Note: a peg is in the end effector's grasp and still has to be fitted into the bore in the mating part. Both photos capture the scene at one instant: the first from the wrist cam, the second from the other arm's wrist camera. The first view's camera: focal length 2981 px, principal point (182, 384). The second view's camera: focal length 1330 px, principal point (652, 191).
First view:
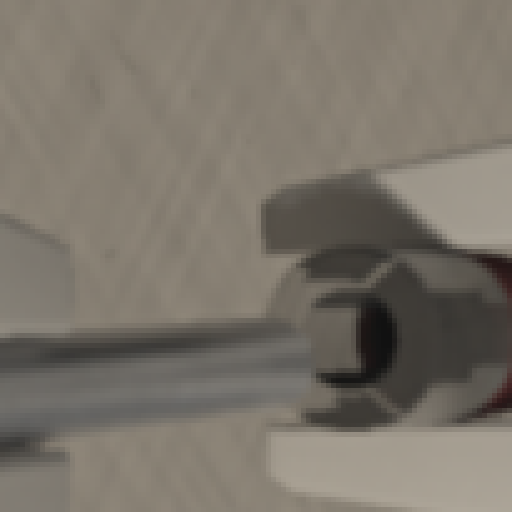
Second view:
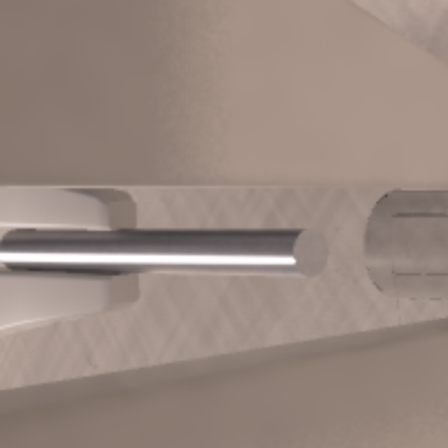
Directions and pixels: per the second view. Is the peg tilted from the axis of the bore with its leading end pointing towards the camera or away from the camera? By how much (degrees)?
0.6° towards
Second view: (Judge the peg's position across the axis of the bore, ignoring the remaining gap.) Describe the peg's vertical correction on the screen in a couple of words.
Move it up
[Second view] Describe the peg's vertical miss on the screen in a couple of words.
Too far down
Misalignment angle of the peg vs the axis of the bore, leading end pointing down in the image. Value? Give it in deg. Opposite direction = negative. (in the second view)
-0.9
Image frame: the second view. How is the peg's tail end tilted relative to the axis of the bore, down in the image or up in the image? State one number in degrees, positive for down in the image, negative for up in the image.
0.9
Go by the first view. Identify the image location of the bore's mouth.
(348, 339)
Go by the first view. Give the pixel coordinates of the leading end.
(269, 363)
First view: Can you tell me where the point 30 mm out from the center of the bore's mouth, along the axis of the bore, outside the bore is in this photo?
(139, 348)
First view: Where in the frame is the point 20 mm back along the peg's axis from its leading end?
(114, 379)
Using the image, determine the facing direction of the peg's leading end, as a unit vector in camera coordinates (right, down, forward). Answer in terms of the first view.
[0.38, -0.04, 0.92]
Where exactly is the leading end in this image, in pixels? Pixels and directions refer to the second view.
(311, 252)
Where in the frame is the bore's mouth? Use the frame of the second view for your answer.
(398, 243)
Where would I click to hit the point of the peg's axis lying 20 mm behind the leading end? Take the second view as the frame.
(175, 251)
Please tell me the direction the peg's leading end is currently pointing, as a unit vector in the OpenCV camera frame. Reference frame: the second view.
[0.86, -0.02, -0.51]
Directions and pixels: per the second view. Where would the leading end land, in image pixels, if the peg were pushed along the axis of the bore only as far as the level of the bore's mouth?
(401, 255)
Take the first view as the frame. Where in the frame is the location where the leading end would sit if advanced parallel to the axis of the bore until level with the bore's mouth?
(342, 359)
